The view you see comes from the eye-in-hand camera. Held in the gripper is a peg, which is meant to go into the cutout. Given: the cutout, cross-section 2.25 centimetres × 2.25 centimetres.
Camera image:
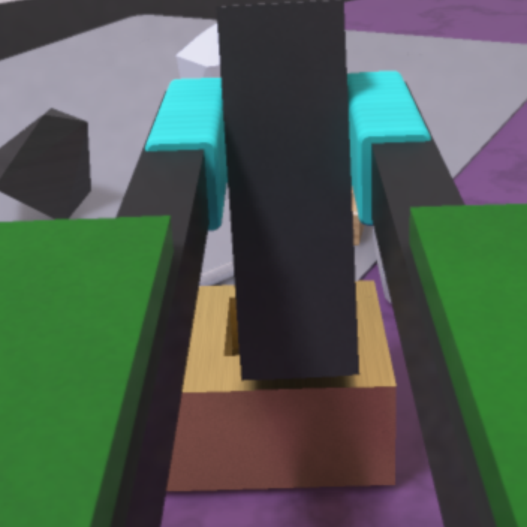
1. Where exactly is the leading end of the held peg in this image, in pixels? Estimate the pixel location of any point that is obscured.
[299, 355]

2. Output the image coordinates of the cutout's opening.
[283, 323]

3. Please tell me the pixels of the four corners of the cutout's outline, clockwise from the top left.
[229, 297], [336, 293], [344, 352], [223, 356]

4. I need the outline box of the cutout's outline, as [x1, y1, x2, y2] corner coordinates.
[223, 293, 344, 356]

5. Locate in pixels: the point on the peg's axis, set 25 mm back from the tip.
[291, 217]

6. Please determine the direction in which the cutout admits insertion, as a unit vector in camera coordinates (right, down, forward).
[0.04, 0.93, 0.37]

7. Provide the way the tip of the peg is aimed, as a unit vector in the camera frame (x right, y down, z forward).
[0.06, 0.98, 0.19]

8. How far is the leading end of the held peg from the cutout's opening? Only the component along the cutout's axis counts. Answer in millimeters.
4.8 mm

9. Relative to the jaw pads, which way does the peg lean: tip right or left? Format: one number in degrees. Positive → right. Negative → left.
1

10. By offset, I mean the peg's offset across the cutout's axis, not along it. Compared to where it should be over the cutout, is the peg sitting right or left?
right

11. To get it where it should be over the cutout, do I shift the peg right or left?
left

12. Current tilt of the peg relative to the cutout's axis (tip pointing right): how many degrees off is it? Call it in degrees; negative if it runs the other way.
1

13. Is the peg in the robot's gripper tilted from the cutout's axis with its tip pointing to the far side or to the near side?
Near side

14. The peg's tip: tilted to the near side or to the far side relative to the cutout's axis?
Near side

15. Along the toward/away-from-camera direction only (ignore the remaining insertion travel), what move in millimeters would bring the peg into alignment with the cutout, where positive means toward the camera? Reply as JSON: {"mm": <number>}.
{"mm": -19.2}

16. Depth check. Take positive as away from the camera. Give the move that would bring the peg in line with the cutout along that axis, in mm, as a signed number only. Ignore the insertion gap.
+19.2
